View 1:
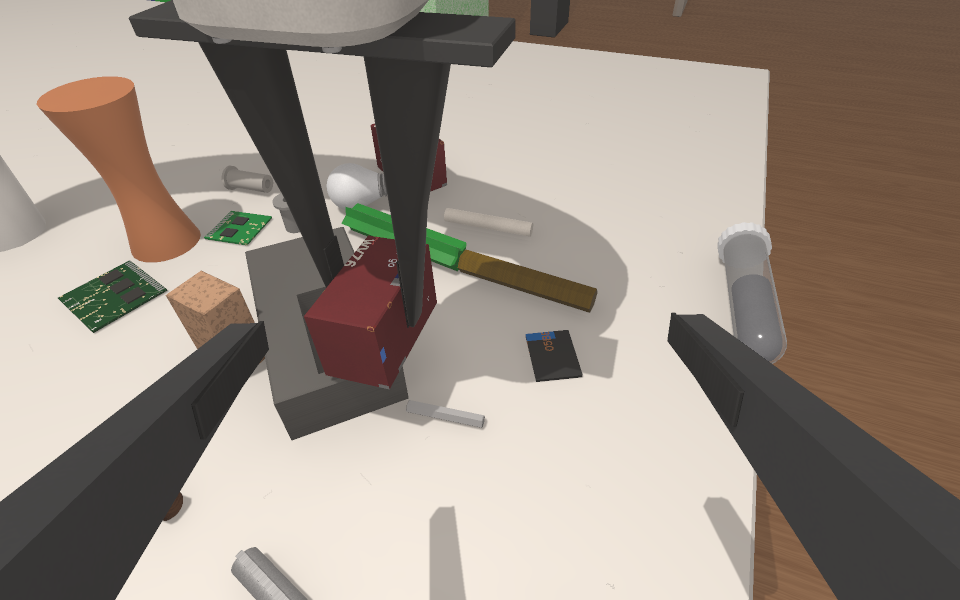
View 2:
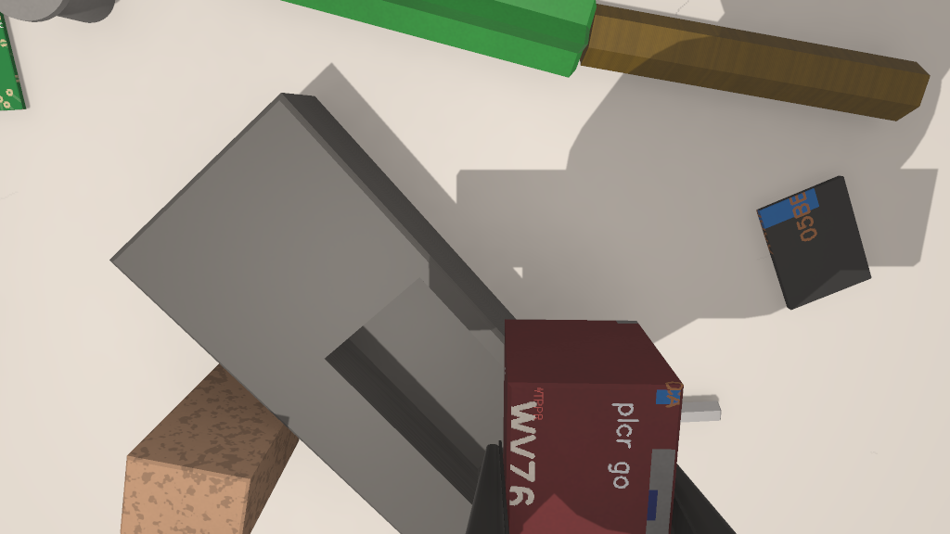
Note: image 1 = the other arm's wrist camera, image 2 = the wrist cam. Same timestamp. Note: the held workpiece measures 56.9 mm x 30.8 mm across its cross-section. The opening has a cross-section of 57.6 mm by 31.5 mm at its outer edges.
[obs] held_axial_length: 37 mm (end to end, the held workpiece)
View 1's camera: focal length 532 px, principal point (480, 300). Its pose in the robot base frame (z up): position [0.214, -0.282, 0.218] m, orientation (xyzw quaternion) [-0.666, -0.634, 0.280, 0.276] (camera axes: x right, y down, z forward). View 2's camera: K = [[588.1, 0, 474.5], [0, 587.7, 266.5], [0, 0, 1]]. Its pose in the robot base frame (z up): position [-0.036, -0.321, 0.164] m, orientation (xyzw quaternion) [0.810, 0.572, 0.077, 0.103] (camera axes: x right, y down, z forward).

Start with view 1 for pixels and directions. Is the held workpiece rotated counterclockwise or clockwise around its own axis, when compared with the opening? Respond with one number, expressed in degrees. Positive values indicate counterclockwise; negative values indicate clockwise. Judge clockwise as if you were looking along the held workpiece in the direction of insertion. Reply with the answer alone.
-41
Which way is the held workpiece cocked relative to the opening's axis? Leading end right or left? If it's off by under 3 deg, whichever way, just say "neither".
neither
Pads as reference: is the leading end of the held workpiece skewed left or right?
right
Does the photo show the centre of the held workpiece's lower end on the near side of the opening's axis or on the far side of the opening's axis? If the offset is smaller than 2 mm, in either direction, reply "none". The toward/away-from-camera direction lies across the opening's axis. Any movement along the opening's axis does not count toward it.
near side
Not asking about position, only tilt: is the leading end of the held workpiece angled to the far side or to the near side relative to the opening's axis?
near side
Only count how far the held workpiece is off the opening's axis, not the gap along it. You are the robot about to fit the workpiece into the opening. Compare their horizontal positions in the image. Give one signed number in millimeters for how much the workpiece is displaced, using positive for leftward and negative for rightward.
-19.4 mm
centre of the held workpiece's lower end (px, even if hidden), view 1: (385, 337)
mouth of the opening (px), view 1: (338, 321)
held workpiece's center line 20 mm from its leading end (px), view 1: (377, 306)
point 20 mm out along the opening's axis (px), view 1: (329, 292)
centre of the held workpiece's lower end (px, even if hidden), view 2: (565, 428)
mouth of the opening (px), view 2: (450, 400)
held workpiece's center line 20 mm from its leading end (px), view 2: (576, 474)
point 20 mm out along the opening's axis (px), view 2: (447, 444)
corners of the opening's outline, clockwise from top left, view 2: (324, 358), (419, 277), (571, 440), (478, 511)
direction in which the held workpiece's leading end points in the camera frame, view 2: [0.03, -0.23, 0.97]
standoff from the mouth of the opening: 0.34 cm
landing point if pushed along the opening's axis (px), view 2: (563, 421)
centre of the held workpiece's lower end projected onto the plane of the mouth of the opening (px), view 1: (386, 342)
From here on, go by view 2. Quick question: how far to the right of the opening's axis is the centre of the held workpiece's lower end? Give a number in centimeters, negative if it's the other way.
+2.75
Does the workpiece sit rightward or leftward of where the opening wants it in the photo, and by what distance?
Rightward, 27.5 mm
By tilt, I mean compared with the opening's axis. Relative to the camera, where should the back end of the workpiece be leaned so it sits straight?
Away from the camera
